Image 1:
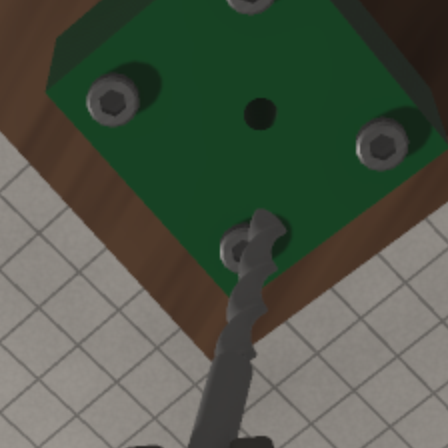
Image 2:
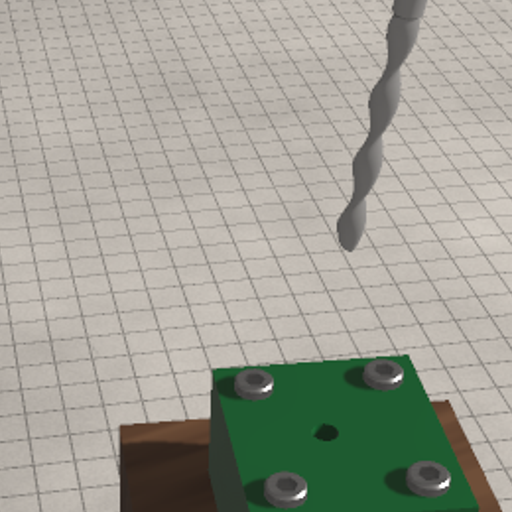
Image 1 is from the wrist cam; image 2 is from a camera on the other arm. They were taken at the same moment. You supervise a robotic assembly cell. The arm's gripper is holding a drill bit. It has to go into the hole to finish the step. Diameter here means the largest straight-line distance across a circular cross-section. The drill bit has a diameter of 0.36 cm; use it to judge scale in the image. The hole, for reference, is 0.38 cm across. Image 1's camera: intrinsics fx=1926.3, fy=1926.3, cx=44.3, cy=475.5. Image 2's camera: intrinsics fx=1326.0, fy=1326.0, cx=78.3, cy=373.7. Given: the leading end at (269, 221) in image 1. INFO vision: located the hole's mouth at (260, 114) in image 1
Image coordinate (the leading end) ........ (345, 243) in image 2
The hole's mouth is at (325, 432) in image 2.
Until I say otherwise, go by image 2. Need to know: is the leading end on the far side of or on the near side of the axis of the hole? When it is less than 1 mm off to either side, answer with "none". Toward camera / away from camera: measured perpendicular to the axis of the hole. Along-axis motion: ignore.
none

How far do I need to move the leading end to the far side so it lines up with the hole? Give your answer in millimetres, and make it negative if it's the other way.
0

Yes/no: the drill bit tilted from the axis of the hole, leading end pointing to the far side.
Yes

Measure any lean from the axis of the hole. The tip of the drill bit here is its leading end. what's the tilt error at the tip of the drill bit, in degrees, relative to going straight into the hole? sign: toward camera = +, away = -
-2°

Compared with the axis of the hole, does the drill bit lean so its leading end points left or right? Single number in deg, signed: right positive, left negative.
-7

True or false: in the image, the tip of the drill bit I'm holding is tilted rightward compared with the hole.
False
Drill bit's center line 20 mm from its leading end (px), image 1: (247, 307)
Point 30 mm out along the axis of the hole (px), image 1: (269, 213)
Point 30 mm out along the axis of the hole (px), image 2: (344, 256)
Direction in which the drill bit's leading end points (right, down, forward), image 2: [-0.08, 0.75, 0.66]
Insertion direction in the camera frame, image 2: [0.03, 0.79, 0.61]
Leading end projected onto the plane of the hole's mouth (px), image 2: (325, 432)
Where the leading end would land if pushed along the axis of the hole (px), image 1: (260, 114)
